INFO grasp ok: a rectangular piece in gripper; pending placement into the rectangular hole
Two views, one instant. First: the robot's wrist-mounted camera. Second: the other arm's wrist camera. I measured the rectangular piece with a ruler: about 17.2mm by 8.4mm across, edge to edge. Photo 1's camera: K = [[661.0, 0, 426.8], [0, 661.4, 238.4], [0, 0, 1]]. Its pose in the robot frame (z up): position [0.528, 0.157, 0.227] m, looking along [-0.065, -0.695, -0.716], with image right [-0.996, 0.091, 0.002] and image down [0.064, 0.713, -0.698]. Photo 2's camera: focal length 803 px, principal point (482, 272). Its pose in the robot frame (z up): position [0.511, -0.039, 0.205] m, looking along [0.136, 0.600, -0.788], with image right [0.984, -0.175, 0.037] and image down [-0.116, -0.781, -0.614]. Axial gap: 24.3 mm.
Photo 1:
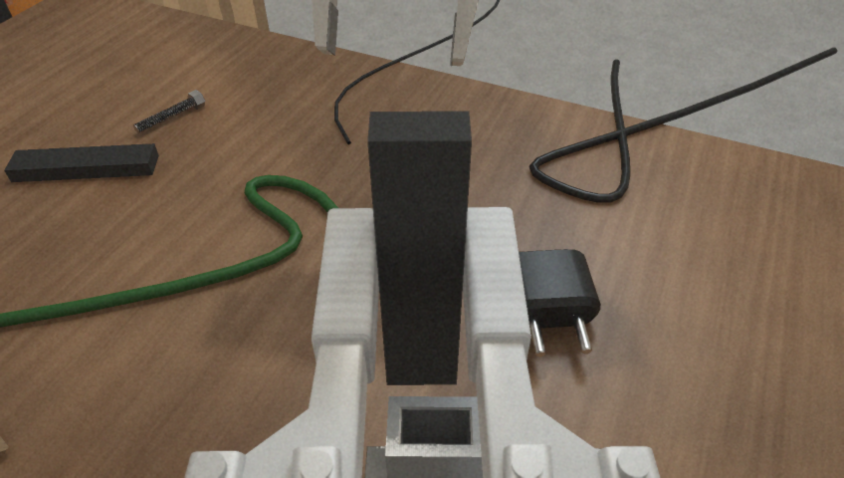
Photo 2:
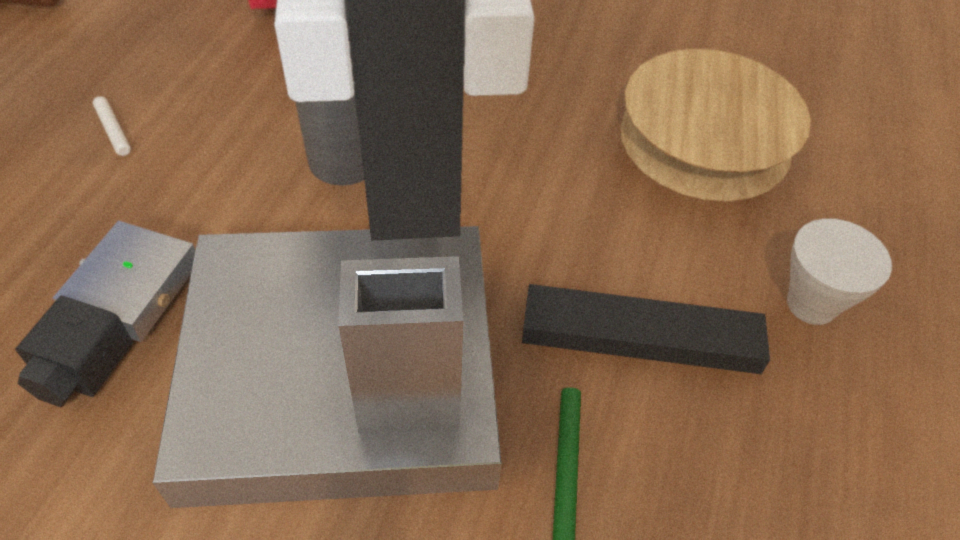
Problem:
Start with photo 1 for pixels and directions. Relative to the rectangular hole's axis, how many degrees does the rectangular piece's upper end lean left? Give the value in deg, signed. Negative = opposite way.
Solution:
0
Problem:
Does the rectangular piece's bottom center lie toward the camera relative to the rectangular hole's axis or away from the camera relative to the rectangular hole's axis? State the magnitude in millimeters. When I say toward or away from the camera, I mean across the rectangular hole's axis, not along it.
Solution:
1.8 mm away
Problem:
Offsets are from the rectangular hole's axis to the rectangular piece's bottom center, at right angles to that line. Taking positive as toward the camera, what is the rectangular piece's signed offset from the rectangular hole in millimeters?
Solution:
-1.8 mm
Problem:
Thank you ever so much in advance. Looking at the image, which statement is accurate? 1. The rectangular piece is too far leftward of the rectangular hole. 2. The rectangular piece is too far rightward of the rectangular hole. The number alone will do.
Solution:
1
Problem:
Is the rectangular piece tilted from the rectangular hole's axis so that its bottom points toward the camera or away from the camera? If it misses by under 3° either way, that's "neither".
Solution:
neither
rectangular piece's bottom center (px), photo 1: (421, 370)
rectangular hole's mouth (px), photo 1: (435, 425)
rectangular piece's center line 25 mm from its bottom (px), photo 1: (421, 307)
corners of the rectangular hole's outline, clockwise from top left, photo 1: (401, 408), (469, 409), (471, 443), (400, 442)
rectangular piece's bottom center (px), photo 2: (414, 222)
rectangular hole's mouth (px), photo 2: (400, 289)
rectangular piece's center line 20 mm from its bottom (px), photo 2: (411, 147)
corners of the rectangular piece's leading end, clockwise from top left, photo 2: (370, 208), (456, 204), (460, 236), (371, 240)
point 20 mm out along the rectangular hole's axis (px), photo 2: (396, 230)
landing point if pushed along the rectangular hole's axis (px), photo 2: (418, 295)
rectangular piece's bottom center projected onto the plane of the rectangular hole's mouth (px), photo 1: (422, 419)
